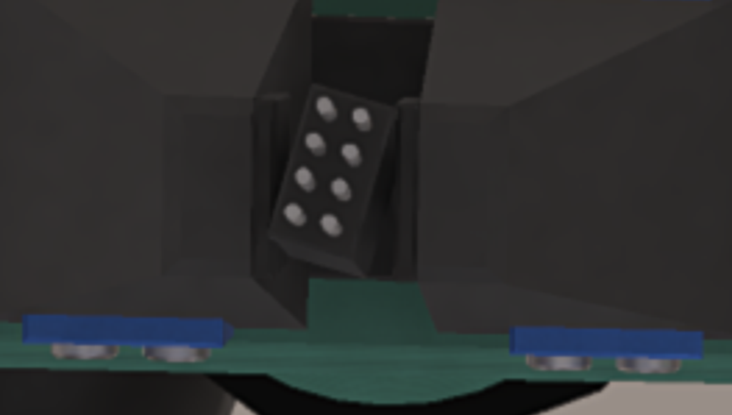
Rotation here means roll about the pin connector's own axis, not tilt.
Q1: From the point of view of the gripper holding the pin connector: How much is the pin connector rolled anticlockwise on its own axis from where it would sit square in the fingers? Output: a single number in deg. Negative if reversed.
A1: +15

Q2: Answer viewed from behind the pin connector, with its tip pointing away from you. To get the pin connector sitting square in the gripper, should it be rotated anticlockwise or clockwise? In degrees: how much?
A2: Clockwise, 15 degrees

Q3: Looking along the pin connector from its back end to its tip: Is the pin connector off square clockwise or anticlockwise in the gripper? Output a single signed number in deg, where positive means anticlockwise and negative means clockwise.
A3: +15
